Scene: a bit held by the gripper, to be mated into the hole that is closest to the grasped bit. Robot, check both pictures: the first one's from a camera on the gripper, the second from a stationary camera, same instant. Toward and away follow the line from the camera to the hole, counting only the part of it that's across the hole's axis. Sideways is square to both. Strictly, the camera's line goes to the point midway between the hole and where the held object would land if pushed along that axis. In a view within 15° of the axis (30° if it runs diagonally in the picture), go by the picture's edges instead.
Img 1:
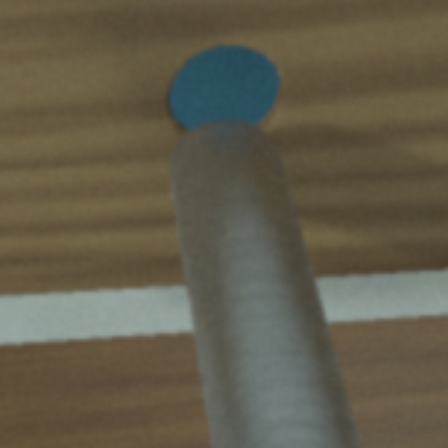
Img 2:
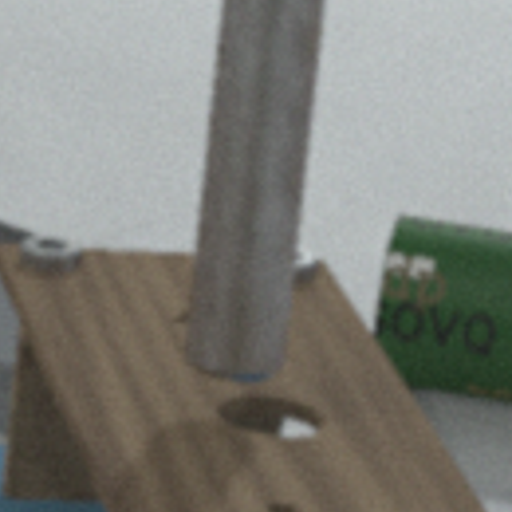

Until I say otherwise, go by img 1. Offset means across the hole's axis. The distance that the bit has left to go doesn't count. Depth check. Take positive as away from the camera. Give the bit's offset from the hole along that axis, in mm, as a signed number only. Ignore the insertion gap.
+3.9

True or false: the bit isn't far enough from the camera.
False

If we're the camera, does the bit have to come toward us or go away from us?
toward us

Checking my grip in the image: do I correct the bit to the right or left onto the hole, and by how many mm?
Right, 2.4 mm

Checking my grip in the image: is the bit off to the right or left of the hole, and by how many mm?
Left, 2.4 mm

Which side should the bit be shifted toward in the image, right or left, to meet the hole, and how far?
Right, 2.4 mm

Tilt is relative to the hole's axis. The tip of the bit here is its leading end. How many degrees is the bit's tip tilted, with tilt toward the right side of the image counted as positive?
4°
